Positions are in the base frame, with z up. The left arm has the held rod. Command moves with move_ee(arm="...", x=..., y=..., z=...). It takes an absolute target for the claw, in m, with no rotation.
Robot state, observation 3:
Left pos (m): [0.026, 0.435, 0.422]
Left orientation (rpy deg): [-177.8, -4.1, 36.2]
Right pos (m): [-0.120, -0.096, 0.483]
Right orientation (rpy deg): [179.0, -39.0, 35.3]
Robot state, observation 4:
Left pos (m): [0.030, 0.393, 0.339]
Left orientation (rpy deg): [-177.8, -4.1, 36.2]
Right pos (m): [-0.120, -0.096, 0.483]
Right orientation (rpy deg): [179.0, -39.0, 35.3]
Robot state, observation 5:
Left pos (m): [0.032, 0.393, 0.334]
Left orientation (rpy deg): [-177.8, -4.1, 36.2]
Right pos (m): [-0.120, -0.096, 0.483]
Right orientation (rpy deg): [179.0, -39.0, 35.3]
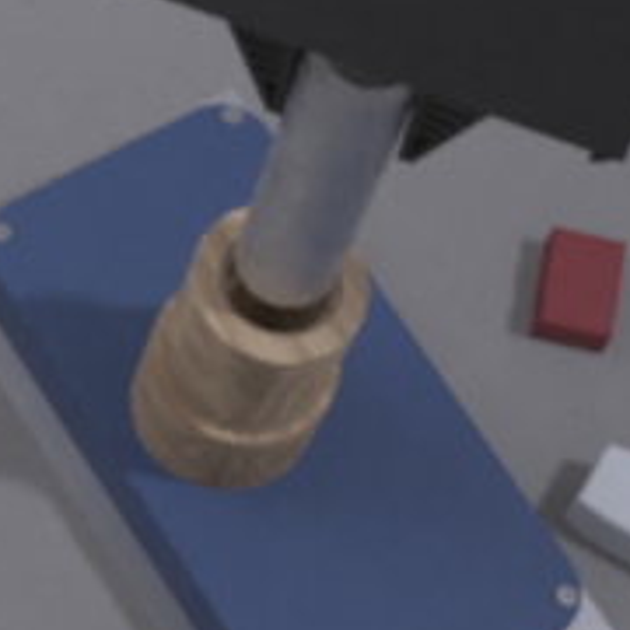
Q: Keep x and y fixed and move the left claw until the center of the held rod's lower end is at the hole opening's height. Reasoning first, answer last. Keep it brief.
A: Now at [0.032, 0.393, 0.334]
Move by [0.000, 0.000, -0.005]
x: 0.032 + 0.000 = 0.032
y: 0.393 + 0.000 = 0.393
z: 0.334 - 0.005 = 0.329
=> move_ee(arm="left", x=0.032, y=0.393, z=0.329)

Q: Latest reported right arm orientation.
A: [179.0, -39.0, 35.3]

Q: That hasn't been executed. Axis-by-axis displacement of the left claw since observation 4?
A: [0.002, 0.000, -0.005]
